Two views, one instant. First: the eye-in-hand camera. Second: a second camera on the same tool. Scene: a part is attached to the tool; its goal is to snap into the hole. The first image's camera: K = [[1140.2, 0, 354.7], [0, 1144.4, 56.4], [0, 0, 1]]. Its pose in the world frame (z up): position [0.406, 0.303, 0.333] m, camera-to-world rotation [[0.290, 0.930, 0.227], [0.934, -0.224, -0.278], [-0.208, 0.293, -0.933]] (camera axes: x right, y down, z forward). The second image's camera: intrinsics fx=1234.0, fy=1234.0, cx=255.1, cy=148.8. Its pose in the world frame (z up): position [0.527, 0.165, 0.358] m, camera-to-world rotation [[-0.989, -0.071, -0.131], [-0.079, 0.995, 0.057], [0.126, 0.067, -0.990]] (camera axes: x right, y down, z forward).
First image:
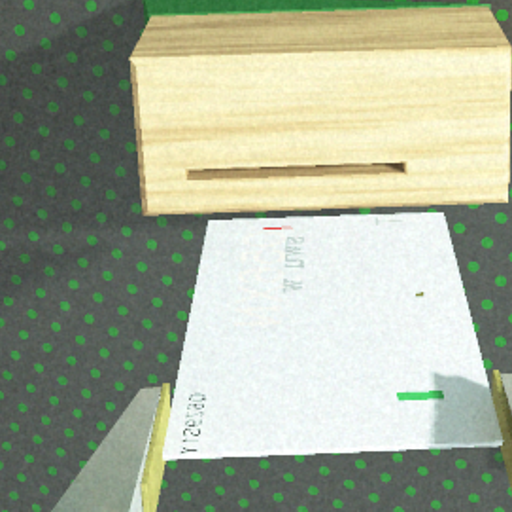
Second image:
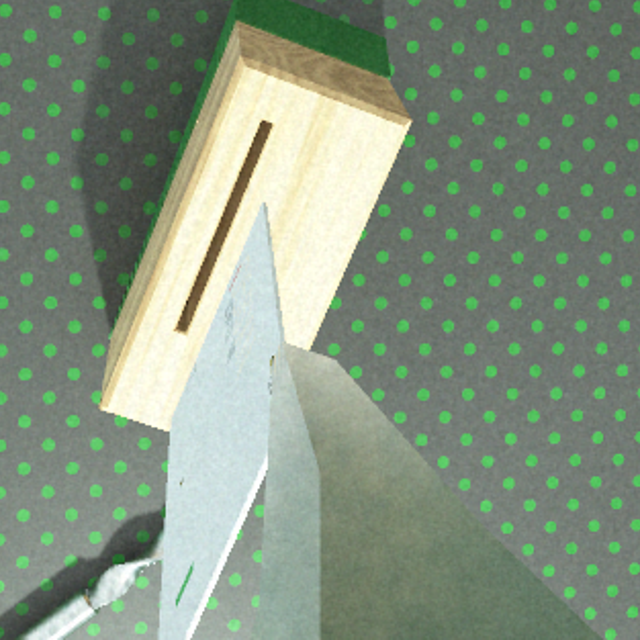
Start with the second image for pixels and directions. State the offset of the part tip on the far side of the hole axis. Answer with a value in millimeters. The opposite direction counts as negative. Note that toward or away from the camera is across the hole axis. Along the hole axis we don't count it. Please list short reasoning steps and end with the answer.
The second image: tip at (217, 313), hole at (223, 229)
The first image: tip at (326, 217), hole at (295, 172)
Let g be the gap along the axis, d the offset away from the second image's camera, and s the offset to the right in the second image
s ≈ -1.8 mm
In the second image it looks 17.7 mm out along the axis: 0.36 g + 0.93 d + 0.01 s = 17.7
In the first image it looks 10.1 mm out along the axis: 0.39 g - 0.41 d - 0.83 s = 10.1
Solving: g = 29.9 mm, d = 7.5 mm
Answer: 7.5

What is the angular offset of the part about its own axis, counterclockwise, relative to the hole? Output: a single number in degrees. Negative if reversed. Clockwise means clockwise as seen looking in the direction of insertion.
0
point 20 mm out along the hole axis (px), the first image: (294, 205)
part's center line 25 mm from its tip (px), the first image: (328, 268)
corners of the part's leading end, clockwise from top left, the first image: (214, 219), (437, 211), (437, 215), (214, 223)
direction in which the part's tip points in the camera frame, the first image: [-0.04, -0.29, 0.96]
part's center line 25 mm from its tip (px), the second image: (218, 368)
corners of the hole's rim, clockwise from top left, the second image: (261, 119), (273, 124), (186, 333), (174, 329)
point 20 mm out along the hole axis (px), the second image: (224, 262)
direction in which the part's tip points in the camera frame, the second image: [-0.04, -0.29, 0.96]
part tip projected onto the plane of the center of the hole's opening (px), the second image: (216, 259)
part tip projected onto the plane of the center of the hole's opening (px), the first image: (324, 166)
